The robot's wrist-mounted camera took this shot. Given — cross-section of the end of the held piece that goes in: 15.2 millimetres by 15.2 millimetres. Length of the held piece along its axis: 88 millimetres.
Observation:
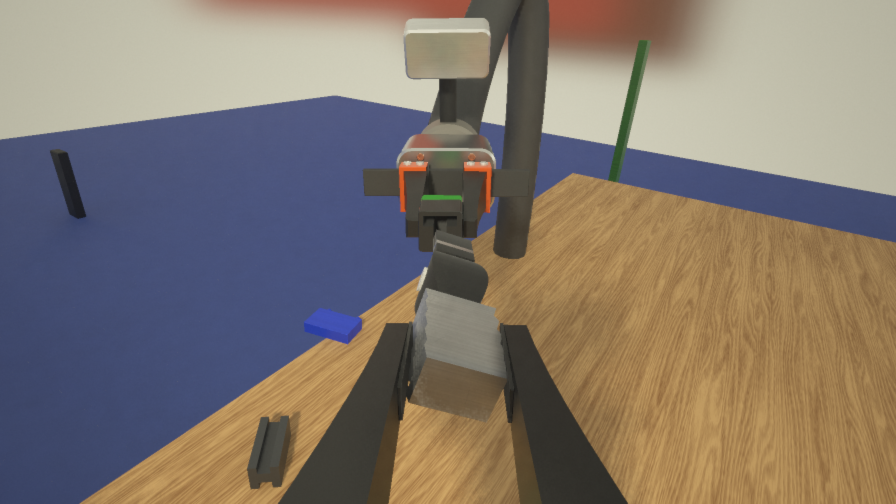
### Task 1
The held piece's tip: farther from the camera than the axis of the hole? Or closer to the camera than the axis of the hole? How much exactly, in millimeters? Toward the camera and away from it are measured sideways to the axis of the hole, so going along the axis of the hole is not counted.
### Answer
0.4 mm farther
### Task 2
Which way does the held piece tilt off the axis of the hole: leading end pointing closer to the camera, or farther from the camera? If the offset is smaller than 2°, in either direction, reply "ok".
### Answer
ok
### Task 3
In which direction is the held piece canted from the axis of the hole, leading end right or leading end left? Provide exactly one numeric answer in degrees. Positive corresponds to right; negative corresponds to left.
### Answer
-3.0
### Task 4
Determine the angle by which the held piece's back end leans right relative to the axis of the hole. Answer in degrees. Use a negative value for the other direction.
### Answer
+3.0
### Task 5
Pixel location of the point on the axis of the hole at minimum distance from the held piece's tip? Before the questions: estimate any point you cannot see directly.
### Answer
(438, 248)
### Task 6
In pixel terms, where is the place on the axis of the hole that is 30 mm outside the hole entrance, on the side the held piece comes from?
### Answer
(437, 257)
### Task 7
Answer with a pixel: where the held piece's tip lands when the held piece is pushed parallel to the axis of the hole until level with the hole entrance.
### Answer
(448, 233)
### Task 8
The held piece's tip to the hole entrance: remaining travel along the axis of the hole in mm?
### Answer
20.2 mm
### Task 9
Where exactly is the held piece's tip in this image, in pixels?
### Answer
(447, 250)
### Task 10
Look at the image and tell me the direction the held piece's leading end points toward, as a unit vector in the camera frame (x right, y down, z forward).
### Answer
[-0.02, -0.40, 0.92]
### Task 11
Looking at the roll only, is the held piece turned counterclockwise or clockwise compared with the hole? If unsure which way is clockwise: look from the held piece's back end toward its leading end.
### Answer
clockwise
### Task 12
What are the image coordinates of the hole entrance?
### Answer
(440, 232)
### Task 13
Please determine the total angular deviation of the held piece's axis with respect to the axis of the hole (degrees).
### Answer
3.2
